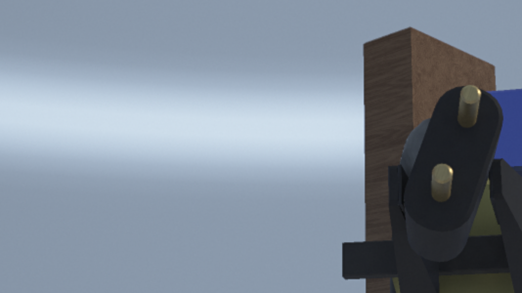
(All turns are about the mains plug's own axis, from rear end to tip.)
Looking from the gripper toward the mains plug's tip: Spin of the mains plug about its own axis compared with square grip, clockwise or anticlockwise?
Anticlockwise

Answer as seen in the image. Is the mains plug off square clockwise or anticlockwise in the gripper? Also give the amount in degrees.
Clockwise, 21°

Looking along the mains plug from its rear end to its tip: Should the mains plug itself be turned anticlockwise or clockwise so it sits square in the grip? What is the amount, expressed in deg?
Clockwise, 21°
